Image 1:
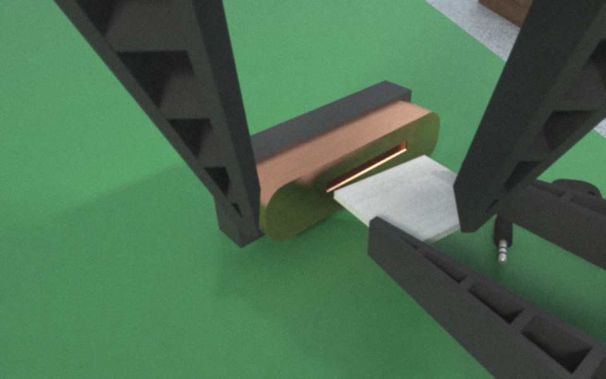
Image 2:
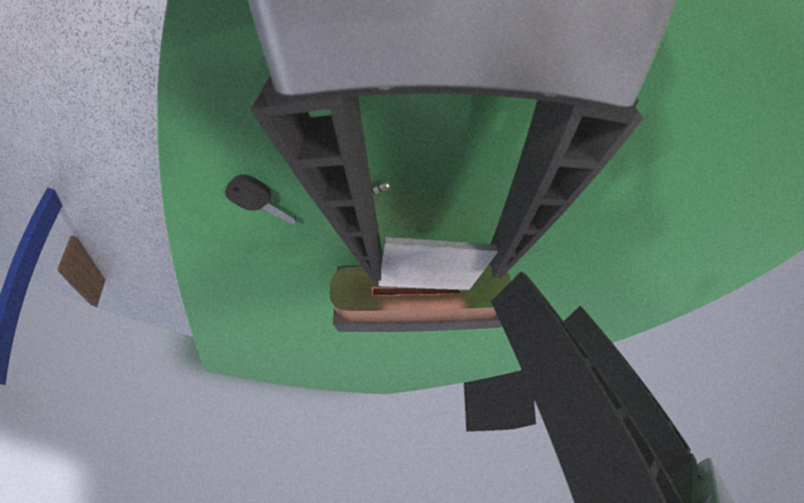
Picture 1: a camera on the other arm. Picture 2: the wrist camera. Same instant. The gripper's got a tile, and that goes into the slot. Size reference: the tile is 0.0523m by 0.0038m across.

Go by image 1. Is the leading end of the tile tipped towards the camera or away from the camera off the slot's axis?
Away

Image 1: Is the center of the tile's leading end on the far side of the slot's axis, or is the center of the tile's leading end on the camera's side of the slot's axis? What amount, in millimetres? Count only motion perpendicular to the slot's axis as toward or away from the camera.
Camera's side, 4.3 mm

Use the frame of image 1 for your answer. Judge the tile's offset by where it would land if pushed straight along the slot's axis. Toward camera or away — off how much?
4.3 mm toward the camera.
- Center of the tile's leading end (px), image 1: (381, 175)
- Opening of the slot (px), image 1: (369, 164)
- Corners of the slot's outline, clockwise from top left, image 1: (327, 182), (406, 141), (405, 149), (327, 190)
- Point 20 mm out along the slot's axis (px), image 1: (402, 182)
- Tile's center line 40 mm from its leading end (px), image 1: (447, 221)
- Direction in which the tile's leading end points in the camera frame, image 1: [-0.54, -0.47, 0.70]
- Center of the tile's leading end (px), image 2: (425, 285)
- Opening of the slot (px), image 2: (416, 290)
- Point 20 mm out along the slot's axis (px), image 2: (417, 276)
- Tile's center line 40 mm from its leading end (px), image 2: (441, 249)
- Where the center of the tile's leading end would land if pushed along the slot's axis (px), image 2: (423, 292)
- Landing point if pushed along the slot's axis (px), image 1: (362, 165)

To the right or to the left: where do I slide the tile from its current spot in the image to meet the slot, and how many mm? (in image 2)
To the left, 4.6 mm

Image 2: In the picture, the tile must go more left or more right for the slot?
More left
